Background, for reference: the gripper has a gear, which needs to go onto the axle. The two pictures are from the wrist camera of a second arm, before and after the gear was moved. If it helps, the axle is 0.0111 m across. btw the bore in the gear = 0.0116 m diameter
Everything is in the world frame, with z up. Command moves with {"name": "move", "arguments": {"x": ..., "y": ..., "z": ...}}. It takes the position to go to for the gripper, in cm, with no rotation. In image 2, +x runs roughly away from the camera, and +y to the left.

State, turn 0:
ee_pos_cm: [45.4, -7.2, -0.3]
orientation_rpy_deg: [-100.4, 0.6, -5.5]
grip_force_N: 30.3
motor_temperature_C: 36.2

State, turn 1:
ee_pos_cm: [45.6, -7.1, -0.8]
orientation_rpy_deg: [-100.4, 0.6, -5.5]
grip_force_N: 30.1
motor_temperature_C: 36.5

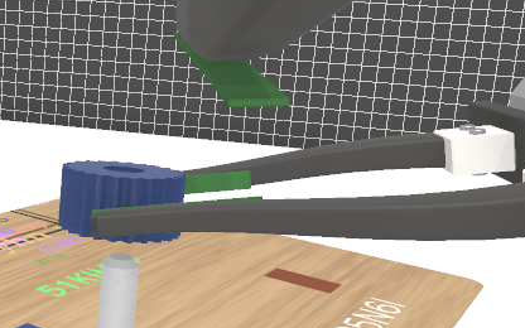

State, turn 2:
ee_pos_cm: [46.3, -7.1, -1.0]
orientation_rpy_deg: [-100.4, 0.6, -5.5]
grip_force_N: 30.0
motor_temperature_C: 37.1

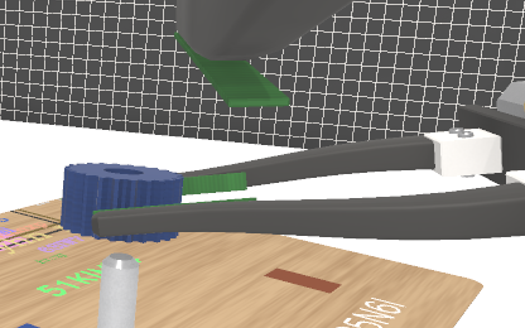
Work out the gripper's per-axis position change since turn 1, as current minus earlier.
[0.7, 0.0, -0.2]

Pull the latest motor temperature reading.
37.1 C

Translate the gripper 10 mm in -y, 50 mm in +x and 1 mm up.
{"name": "move", "arguments": {"x": 51.3, "y": -8.1, "z": -0.9}}
